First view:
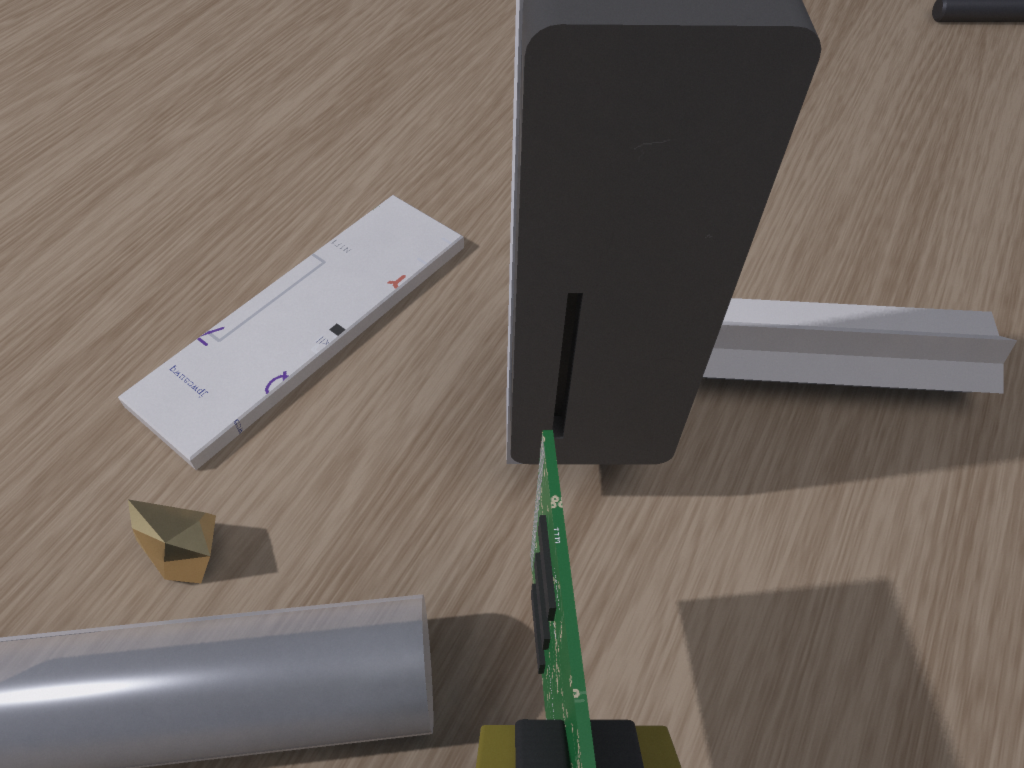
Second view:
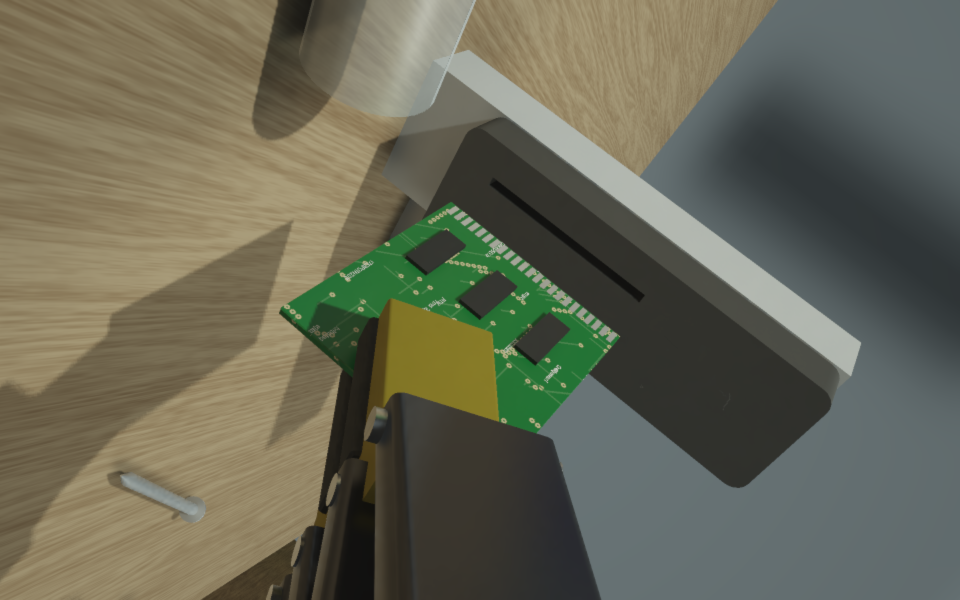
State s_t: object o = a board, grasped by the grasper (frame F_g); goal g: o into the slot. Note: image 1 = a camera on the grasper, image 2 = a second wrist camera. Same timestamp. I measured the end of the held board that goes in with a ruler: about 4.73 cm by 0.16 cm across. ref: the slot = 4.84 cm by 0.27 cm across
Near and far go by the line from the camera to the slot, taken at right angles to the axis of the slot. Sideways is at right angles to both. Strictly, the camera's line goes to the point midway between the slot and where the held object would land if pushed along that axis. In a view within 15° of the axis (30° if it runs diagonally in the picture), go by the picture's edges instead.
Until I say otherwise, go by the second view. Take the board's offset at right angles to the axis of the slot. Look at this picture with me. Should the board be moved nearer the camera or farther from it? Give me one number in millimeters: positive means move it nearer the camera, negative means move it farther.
-6.6 mm

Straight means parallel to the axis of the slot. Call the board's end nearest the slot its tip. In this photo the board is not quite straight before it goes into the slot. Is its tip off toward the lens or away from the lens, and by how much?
Toward the lens, 4°
